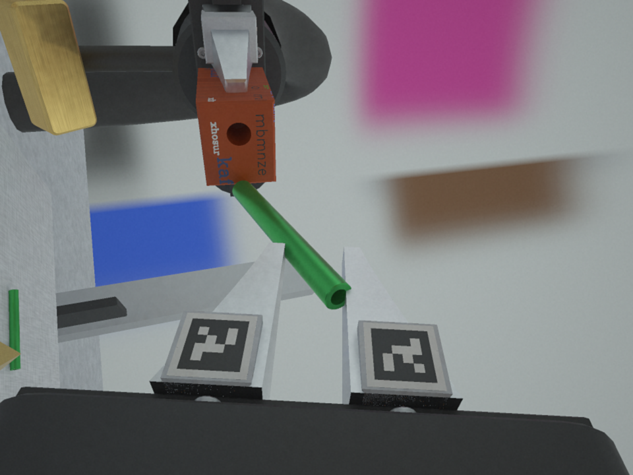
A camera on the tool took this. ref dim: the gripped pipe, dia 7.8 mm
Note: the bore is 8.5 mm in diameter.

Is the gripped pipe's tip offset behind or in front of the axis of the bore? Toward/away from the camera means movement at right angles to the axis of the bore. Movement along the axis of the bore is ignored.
Behind
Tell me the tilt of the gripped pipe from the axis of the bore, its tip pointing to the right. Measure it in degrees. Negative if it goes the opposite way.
-16
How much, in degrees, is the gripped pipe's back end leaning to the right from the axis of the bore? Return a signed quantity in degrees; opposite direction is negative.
16
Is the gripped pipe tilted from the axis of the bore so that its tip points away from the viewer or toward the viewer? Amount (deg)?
Away, 5°
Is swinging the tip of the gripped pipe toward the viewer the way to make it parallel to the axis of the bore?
Yes
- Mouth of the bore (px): [239, 134]
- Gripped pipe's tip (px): [242, 190]
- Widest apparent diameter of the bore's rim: 25 px
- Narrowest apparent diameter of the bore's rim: 23 px
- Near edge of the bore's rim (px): [237, 122]
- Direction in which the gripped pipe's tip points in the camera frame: [-0.46, -0.45, 0.76]
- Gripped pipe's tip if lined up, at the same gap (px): [239, 137]
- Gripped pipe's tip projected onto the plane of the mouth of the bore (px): [242, 186]
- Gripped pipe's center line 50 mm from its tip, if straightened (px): [253, 278]
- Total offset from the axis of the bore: 2.08 cm
